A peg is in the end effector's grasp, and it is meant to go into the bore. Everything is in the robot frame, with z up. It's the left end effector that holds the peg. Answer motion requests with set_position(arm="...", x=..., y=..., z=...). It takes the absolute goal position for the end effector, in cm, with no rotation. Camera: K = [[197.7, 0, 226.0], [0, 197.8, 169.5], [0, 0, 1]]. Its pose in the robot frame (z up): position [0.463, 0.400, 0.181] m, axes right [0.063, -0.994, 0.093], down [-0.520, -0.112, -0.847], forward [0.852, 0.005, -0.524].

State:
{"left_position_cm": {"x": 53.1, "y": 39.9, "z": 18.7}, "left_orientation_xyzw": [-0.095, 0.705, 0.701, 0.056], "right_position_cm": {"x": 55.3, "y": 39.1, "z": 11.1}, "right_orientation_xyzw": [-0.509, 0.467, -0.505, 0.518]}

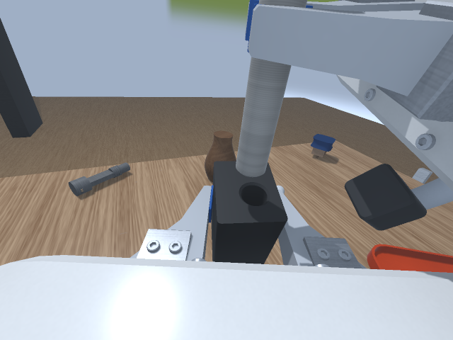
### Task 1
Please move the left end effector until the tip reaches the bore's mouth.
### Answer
set_position(arm="left", x=53.5, y=39.4, z=17.2)
